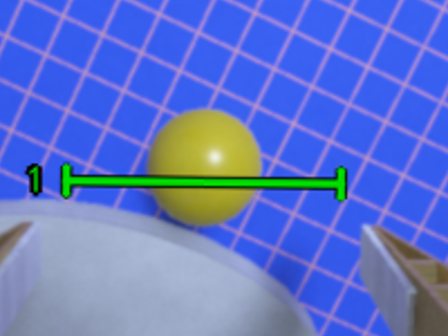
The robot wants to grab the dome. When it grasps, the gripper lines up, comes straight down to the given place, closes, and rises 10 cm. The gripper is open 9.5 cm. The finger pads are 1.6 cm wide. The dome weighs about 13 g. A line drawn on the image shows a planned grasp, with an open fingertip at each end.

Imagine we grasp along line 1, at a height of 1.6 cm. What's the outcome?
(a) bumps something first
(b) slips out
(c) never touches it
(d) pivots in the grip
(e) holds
b
